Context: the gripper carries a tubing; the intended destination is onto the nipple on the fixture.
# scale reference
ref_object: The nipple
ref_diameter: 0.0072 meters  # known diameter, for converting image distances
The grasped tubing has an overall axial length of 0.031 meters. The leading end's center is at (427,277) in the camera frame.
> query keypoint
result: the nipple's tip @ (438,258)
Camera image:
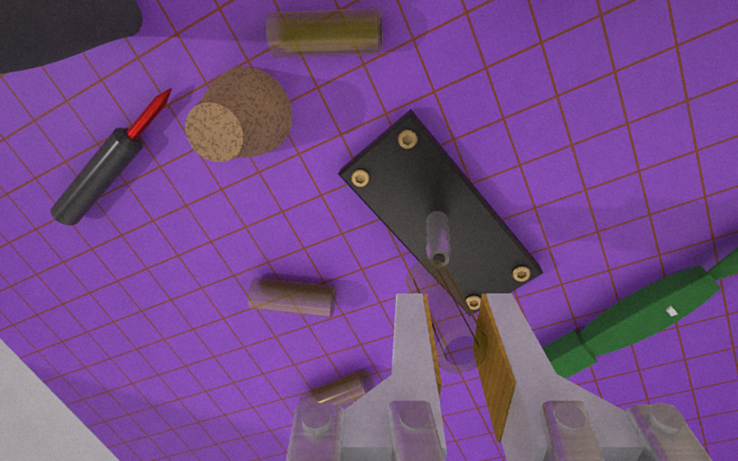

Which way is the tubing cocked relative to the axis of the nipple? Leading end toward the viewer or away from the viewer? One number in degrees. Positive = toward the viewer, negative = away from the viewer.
-2
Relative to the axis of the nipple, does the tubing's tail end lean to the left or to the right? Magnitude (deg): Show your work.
Leading end at (427,277)
30 mm back along its center line: (460,347)
If it were straight, that would be at (426,353)
The difference has a component of 33.9 px to the right
At about 4.77 px/mm, that's 33.9 / 4.77 = 7.1 mm
Its tail end leans asin(7.1 / 30) = 14° that way, so its leading end points to the left
Answer: right, 14°
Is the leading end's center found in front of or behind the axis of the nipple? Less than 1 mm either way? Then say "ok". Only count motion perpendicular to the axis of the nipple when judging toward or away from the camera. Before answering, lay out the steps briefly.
Leading end at (427,277), nipple at (438,258)
Gap along the axis ≈ 4.9 mm
Pushed straight on, it lands at (427,268)
Its miss has a component of 9.4 px away from the viewer
Scale that way ≈ 3.08 px/mm
Offset = 9.4 / 3.08 = 3.1 mm
Answer: behind
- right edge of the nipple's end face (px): (449,258)
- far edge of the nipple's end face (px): (439,267)
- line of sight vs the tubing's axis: 33°
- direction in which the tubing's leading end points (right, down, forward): [-0.12, -0.40, 0.91]
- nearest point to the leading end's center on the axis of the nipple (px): (439,267)
